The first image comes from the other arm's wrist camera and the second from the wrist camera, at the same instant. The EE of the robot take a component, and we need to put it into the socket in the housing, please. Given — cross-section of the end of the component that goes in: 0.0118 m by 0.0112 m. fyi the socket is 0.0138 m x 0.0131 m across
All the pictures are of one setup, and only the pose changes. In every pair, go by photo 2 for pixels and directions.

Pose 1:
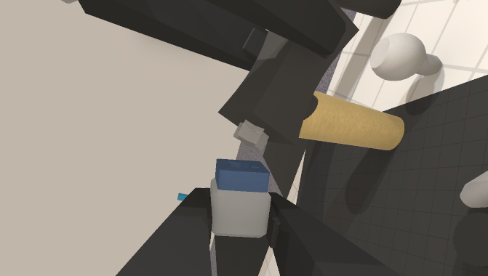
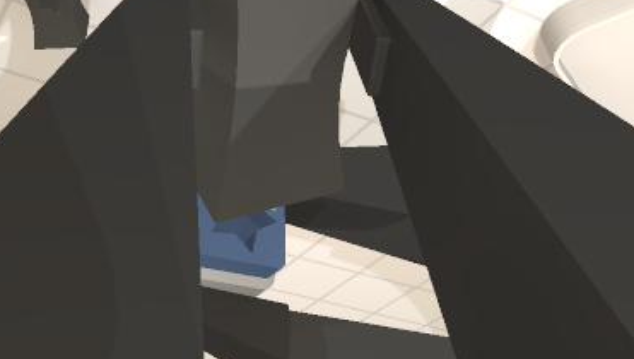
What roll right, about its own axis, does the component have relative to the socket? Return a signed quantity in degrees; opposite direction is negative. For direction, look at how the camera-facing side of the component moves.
20.5
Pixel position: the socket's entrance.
x=241, y=215
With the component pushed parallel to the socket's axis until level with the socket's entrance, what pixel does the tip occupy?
x=236, y=207

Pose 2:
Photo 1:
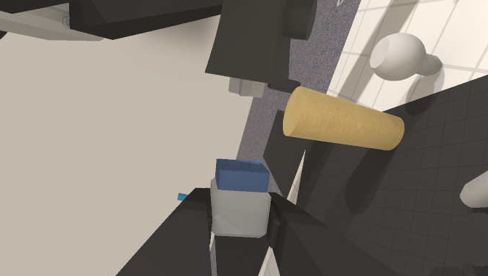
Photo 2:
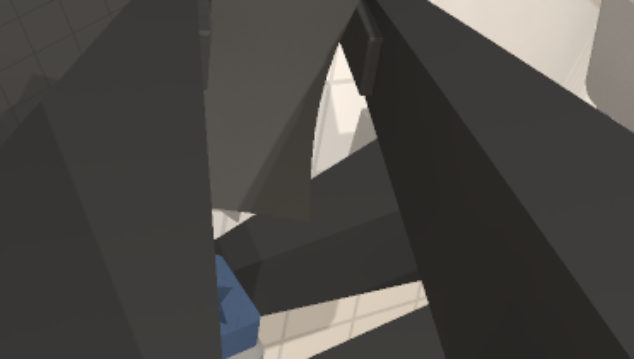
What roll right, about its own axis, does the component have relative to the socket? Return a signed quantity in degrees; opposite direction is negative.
-25.6
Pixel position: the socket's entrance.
x=200, y=300
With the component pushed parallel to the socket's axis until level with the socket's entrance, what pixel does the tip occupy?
x=215, y=300
